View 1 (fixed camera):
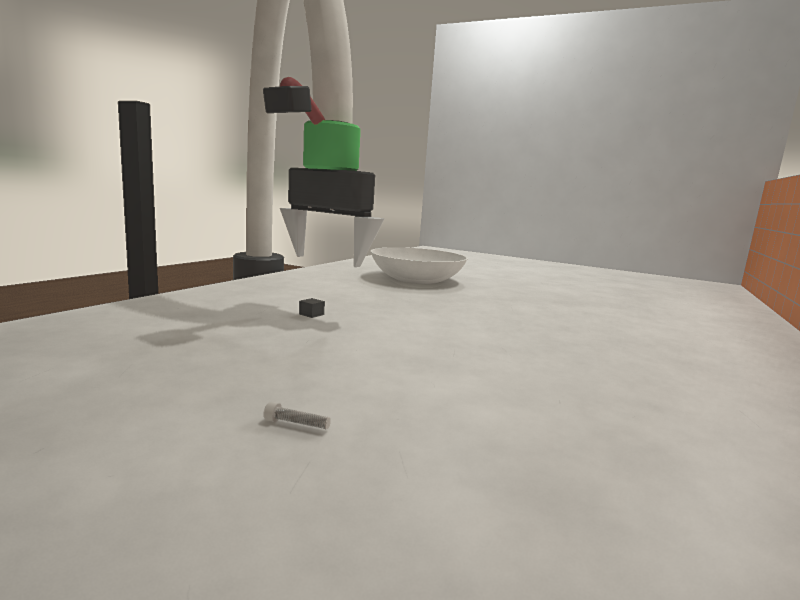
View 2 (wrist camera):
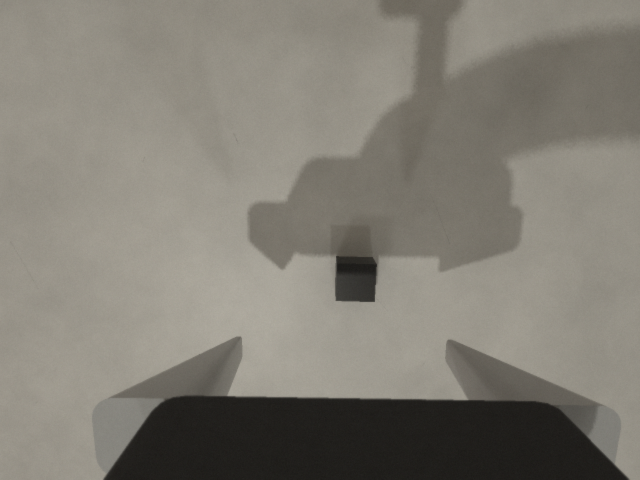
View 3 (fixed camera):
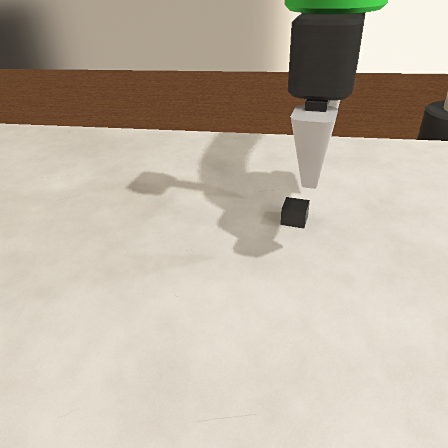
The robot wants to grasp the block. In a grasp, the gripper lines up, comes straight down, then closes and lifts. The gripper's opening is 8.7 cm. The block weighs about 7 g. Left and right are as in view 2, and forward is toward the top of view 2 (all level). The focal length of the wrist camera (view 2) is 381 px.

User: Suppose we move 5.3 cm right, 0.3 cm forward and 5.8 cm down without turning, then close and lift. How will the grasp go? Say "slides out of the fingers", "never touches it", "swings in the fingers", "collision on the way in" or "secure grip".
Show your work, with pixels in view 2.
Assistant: Open fingertips: (355, 296) and (507, 299)
Their height above the table: 0.7 cm
Way in: a finger hits the block at (356, 295).
Answer: collision on the way in
